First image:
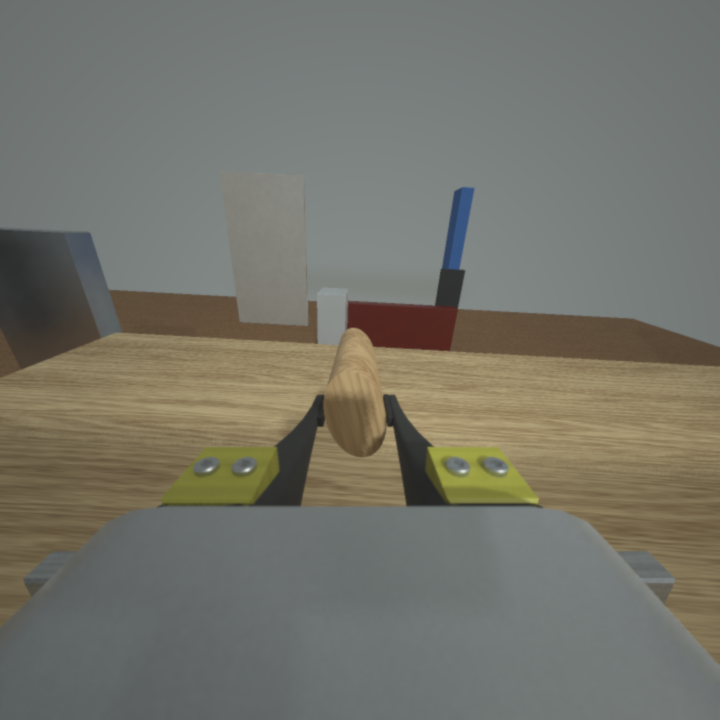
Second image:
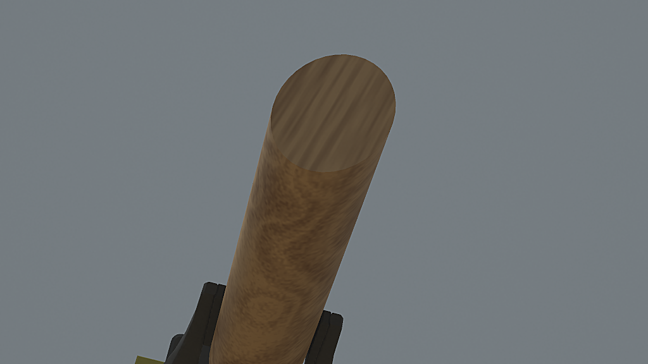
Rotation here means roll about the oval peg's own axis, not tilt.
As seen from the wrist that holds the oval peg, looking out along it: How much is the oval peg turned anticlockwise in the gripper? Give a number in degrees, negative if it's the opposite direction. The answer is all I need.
+13
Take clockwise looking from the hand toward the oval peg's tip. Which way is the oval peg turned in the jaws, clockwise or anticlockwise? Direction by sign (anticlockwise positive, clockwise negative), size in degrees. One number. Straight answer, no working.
+13
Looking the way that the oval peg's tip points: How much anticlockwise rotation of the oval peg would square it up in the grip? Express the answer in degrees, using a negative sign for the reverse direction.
-13
